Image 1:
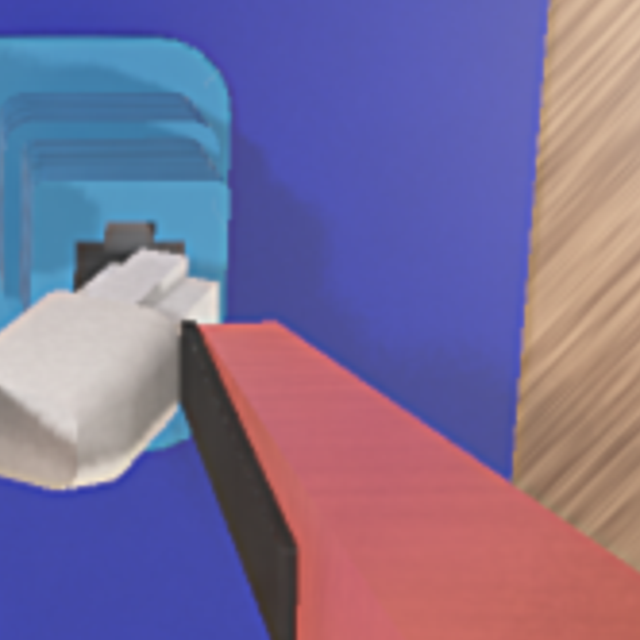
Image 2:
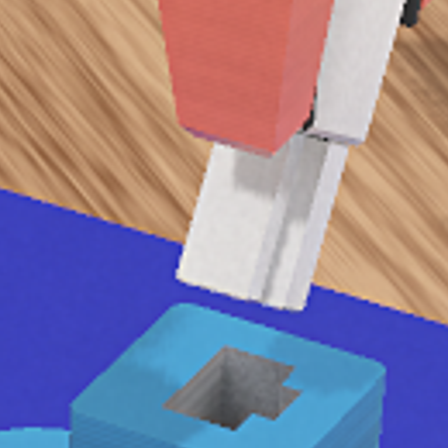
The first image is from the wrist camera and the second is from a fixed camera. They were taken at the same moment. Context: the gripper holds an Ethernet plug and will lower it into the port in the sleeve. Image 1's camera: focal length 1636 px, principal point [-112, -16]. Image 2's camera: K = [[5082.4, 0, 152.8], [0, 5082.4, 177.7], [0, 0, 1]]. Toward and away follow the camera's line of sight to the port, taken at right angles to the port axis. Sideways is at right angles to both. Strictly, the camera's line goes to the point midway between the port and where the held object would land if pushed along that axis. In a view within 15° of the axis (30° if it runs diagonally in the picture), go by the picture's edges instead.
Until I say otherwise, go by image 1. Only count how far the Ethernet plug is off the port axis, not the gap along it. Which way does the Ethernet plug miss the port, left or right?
right
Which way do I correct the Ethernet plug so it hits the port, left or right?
left
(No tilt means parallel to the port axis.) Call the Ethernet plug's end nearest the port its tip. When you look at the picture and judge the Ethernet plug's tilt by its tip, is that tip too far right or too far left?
The tip is too far right.
